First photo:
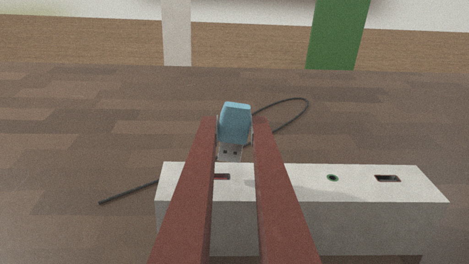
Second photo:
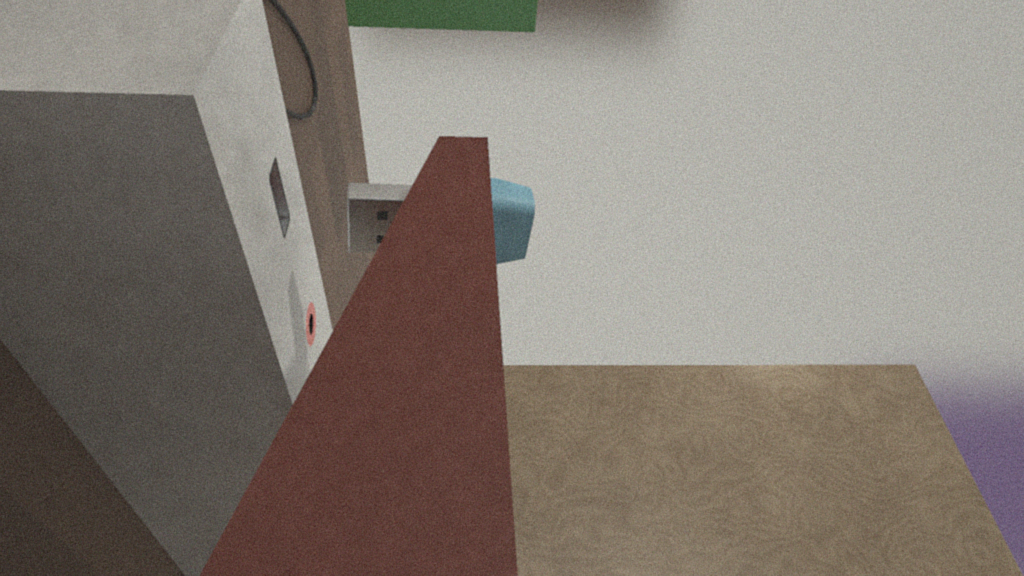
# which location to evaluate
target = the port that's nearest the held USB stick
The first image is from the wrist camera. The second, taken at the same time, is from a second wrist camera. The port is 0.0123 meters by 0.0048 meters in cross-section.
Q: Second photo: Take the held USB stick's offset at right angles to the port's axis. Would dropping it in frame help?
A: No

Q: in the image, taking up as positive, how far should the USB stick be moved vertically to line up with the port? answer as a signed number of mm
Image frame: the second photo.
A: +3 mm

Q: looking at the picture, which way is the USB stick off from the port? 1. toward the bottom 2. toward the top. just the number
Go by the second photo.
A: 1

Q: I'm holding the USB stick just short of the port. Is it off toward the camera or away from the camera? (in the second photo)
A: It's off away from the camera.

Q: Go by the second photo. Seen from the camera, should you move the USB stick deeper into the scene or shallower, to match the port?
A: Shallower

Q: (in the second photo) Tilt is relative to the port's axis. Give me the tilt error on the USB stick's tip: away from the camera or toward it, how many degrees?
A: Toward the camera, 7°

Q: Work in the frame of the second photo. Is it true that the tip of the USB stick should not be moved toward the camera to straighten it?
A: Yes

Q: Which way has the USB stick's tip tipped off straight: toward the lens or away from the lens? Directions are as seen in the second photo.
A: Toward the lens, by 7°.
